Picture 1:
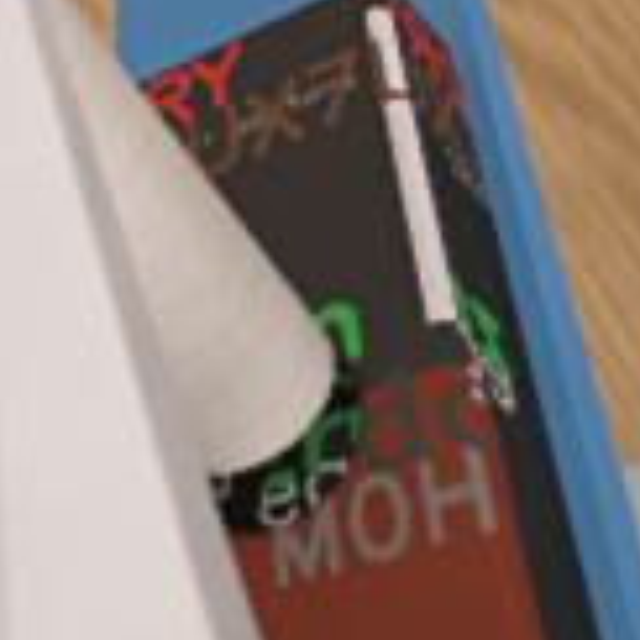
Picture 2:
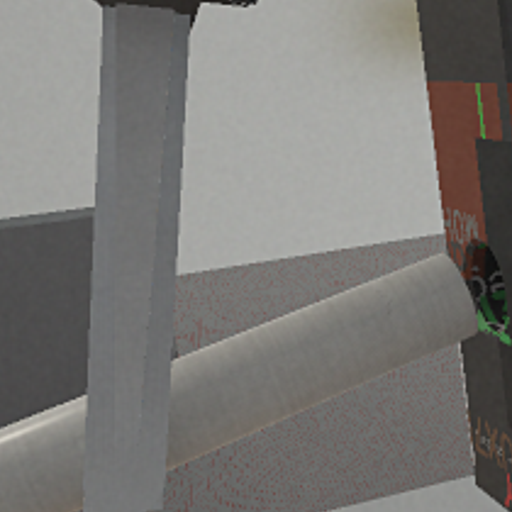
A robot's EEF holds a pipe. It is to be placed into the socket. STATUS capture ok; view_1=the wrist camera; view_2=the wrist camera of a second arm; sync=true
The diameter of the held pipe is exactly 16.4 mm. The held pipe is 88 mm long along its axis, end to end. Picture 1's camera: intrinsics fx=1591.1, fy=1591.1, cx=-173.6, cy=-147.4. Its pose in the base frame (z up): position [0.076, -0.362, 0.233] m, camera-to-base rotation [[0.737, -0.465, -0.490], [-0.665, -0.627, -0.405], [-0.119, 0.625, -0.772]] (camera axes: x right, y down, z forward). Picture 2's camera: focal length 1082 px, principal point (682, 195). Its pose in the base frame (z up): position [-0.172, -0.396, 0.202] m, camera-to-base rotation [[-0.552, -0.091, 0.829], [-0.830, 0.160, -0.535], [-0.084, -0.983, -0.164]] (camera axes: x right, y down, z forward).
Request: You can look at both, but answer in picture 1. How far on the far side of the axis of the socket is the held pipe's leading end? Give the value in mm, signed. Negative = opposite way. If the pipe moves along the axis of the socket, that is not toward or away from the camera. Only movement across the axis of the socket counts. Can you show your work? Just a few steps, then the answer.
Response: Picture 1: tip at (244, 389), socket at (259, 425)
Picture 2: tip at (457, 293), socket at (484, 288)
Let g be the gap along the axis, d the offset away from picture 1's camera, and s the offset downward in picture 1
s ≈ -1.4 mm
In picture 1 it looks 2.6 mm out along the axis: 0.67 g + 0.74 d + 0.01 s = 2.6
In picture 2 it looks 5.0 mm out along the axis: 0.93 g - 0.15 d - 0.33 s = 5.0
Solving: g = 4.8 mm, d = -0.8 mm
Final answer: -0.8

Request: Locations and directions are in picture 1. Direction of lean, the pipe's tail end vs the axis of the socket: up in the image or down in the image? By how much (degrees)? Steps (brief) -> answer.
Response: Tip at (244, 389)
10 mm back along its center line: (178, 307)
If it were straight, that would be at (174, 328)
The difference has a component of 18.8 px up in the image
At about 12.44 px/mm, that's 18.8 / 12.44 = 1.5 mm
Its tail end leans asin(1.5 / 10) = 9° that way, so its tip points down in the image
Final answer: Up, 9°

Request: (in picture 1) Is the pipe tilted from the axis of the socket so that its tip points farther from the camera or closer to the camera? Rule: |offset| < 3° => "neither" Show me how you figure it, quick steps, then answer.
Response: If it were straight, the pipe would be seen about 43° from end-on
It's seen about 51° from end-on
Its tail end leans 51 - 43 = 8° farther from the camera, so its tip points closer to the camera
Final answer: Closer
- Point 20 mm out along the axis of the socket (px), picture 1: (119, 304)
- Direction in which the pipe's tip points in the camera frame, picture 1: [0.60, 0.75, 0.27]
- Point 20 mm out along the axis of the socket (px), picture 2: (379, 312)
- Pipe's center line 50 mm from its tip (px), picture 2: (178, 411)
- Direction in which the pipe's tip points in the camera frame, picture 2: [0.82, -0.34, 0.46]
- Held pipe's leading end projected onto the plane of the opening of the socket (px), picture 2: (481, 288)
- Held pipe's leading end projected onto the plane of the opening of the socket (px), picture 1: (275, 417)
